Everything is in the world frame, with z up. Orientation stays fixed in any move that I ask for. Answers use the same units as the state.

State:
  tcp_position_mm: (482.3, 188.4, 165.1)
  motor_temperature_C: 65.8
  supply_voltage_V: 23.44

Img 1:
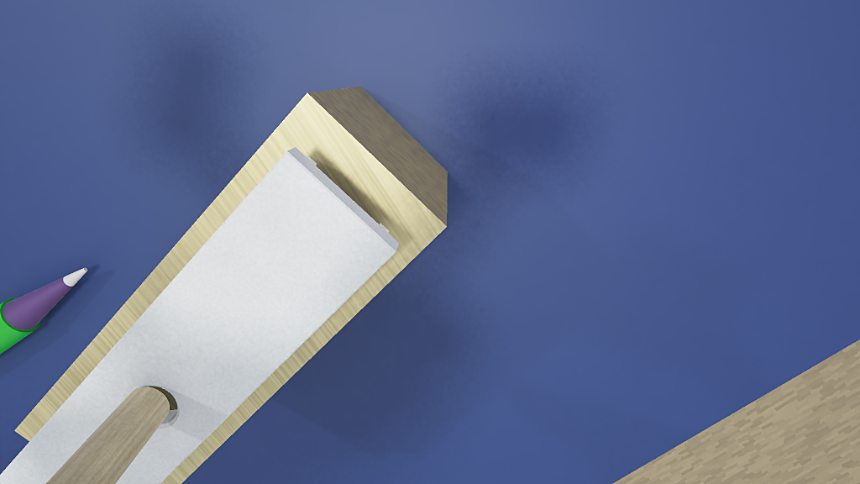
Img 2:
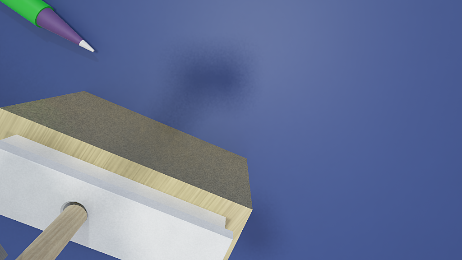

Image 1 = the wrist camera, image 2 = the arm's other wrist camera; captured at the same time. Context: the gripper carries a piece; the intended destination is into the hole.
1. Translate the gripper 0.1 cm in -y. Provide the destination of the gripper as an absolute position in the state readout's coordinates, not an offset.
(482.3, 187.4, 165.1)
